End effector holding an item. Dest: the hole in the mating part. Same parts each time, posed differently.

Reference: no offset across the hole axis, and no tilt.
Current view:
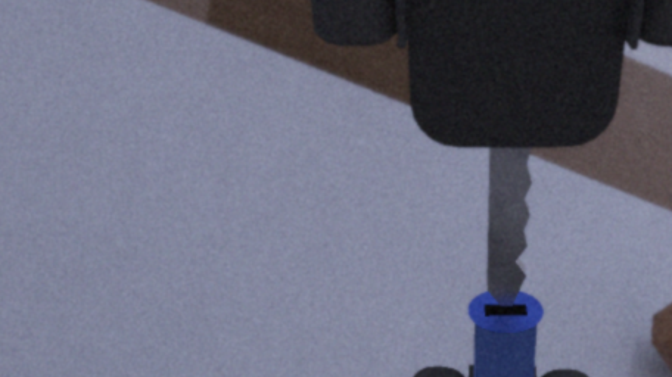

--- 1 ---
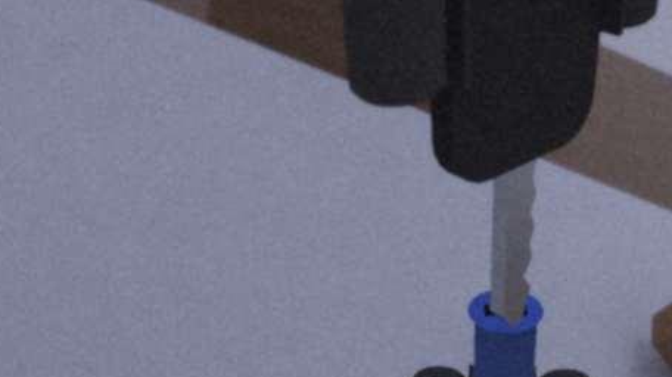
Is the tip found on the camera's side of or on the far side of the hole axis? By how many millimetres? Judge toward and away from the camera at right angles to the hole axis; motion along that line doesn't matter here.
5.1 mm to the camera's side

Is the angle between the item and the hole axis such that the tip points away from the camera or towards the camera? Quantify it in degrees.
0.0°

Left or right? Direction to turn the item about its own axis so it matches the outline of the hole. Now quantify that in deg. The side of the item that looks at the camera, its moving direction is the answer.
44.6° left
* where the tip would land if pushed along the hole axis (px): (509, 329)
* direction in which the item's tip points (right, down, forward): [-0.01, 0.80, 0.60]

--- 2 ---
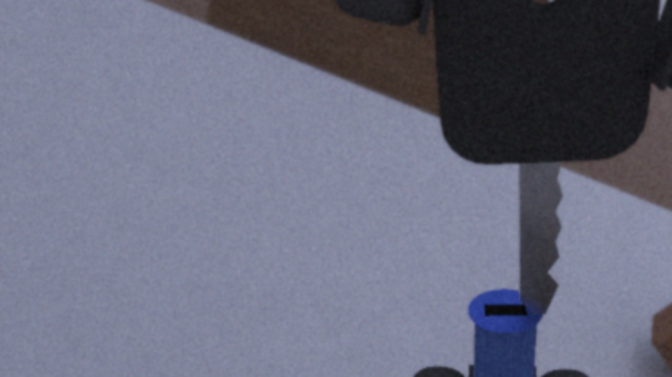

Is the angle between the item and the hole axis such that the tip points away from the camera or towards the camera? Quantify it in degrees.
2.3° away

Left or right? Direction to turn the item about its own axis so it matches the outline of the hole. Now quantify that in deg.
0.0°
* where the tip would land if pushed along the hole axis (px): (538, 310)
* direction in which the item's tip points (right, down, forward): [0.03, 0.78, 0.63]

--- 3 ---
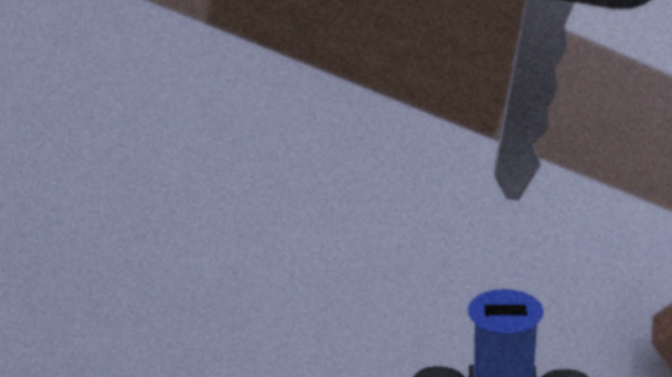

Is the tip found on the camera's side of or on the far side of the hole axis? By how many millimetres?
2.3 mm to the camera's side

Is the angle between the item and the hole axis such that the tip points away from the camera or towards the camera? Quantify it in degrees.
5.2° towards

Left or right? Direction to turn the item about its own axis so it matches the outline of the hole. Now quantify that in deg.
0.0°
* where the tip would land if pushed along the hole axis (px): (507, 318)
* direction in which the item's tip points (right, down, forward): [-0.17, 0.84, 0.52]

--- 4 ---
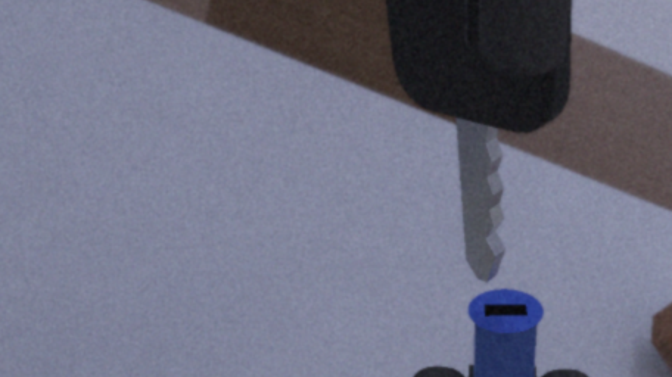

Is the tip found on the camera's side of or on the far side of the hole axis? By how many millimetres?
3.1 mm to the far side

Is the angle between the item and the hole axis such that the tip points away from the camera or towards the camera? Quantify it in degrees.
0.4° away

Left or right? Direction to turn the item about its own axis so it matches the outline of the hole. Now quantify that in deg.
39.4° right
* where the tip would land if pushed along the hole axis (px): (486, 298)
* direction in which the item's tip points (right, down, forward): [0.05, 0.80, 0.60]

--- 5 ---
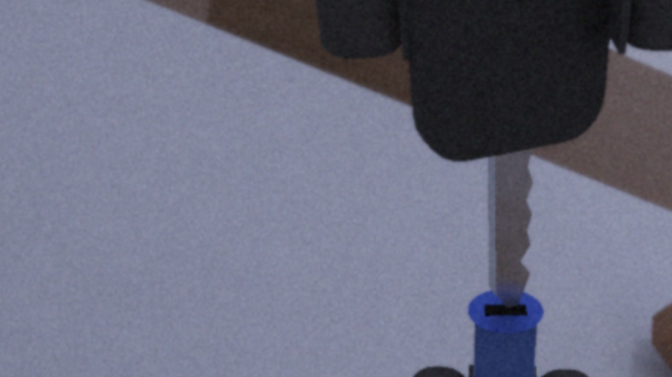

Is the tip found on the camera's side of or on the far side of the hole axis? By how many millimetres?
2.2 mm to the far side

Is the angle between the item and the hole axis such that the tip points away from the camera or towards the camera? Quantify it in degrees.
0.0°

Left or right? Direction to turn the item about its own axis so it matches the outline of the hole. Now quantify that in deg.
21.4° left
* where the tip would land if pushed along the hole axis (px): (509, 302)
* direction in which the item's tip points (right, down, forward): [0.01, 0.80, 0.60]

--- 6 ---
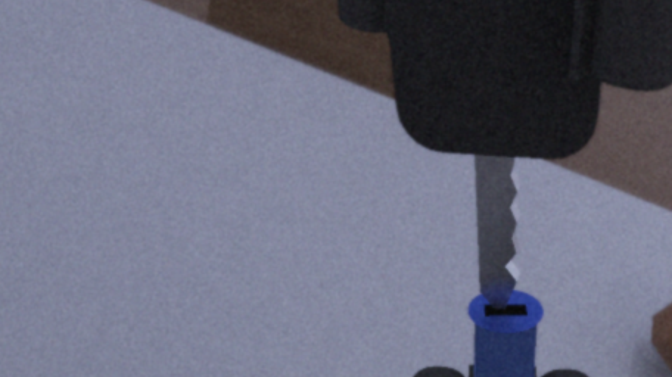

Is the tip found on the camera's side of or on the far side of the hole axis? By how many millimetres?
1.5 mm to the far side

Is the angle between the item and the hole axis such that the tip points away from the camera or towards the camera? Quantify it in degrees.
1.7° away

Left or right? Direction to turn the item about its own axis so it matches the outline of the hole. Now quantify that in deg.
13.4° right
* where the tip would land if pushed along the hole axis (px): (500, 304)
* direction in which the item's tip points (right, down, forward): [0.03, 0.78, 0.62]

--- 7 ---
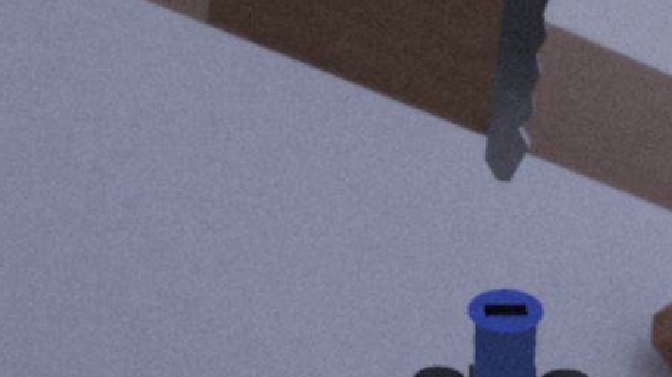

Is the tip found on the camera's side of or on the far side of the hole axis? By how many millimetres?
3.1 mm to the far side

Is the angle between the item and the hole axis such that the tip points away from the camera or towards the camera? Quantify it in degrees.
0.7° towards

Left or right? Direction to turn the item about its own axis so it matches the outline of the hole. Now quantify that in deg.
8.0° right
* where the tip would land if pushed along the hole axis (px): (500, 299)
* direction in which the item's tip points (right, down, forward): [-0.12, 0.80, 0.59]
